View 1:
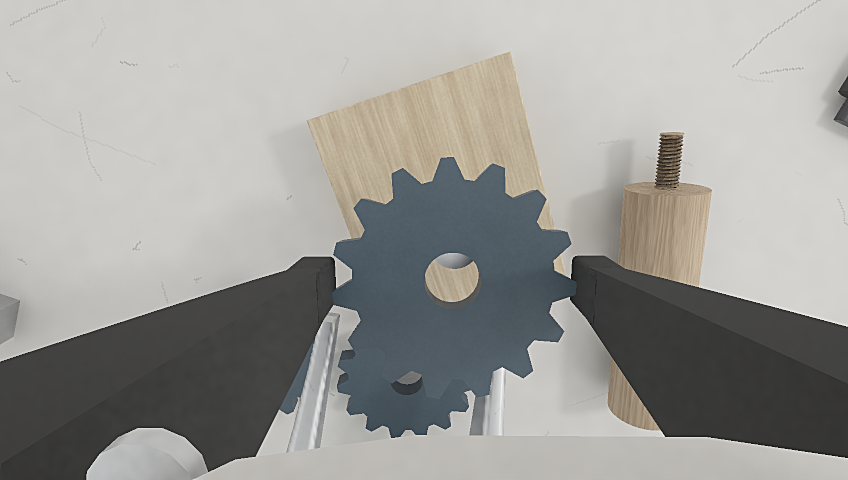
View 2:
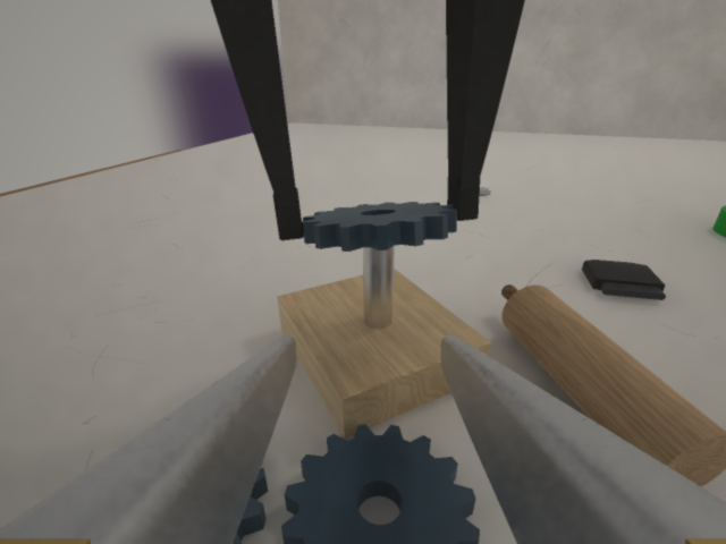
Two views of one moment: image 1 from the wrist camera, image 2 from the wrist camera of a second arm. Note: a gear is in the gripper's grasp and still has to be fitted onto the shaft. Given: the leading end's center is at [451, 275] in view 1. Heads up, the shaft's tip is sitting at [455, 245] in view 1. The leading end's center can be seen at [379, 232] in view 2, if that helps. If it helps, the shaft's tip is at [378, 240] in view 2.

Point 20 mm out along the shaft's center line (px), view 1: [462, 272]
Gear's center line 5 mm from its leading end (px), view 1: [452, 279]
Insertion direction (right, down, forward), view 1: [-0.02, -0.28, 0.96]
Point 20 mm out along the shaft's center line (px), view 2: [379, 192]
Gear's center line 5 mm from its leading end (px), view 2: [378, 219]
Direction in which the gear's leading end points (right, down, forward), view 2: [0.08, 0.95, 0.30]
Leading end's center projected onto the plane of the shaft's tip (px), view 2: [379, 247]
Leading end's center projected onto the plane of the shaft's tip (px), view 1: [450, 267]
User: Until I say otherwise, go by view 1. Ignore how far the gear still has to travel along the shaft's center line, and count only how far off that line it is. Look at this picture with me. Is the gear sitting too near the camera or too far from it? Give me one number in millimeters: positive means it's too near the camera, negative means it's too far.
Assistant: -5.7 mm
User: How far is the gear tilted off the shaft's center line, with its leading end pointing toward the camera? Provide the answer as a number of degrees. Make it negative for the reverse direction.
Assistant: -12
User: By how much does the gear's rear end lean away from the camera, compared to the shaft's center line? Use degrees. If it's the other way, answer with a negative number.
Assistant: -12
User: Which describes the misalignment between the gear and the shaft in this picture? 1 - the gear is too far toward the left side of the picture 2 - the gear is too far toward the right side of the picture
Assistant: 1
